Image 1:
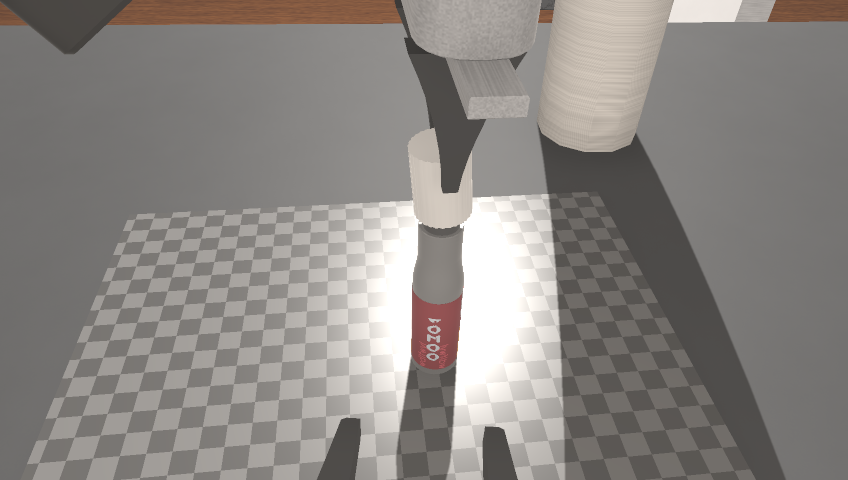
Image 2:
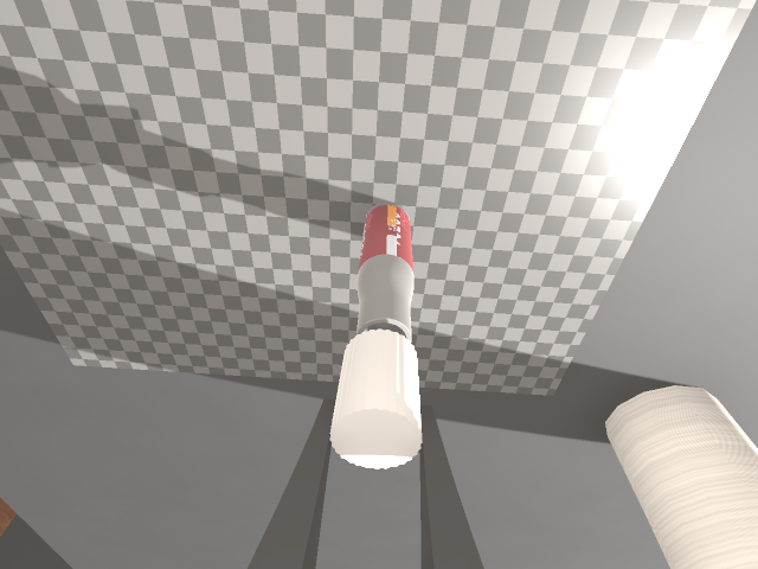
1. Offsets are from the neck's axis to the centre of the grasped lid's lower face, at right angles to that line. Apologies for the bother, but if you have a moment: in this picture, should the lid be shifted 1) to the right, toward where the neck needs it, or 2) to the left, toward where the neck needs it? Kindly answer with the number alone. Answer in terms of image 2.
1

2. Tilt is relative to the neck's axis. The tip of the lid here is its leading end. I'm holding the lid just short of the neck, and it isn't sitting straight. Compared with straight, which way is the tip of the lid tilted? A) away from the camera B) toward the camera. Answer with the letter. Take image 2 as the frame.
A

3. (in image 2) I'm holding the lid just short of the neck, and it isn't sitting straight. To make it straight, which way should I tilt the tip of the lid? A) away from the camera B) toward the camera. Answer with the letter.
B

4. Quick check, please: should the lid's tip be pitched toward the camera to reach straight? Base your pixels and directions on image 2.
Yes
